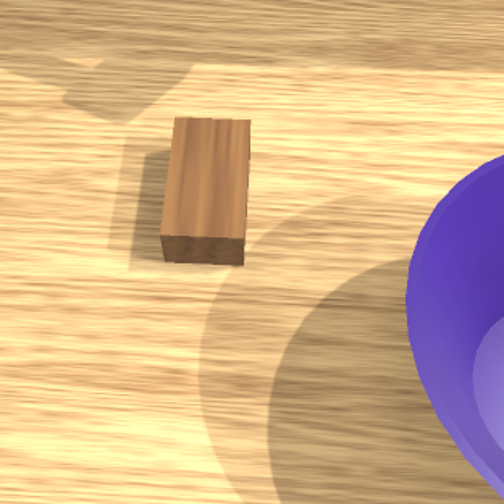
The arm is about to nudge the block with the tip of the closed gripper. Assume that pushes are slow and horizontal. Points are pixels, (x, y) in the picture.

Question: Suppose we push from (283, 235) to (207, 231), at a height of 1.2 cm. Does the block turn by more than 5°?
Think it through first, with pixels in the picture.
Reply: In the picture, it goes mostly left.
The center of mass is at (208, 189).
The push's line passes below the center of mass.
Pushing left, below the center of mass, turns it clockwise.
Answer: Yes
